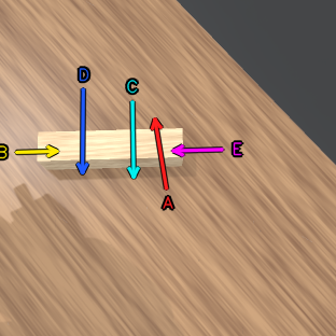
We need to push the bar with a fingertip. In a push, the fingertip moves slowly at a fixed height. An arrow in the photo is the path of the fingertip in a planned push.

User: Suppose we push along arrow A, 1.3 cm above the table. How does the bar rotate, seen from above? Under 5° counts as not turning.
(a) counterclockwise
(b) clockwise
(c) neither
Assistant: a
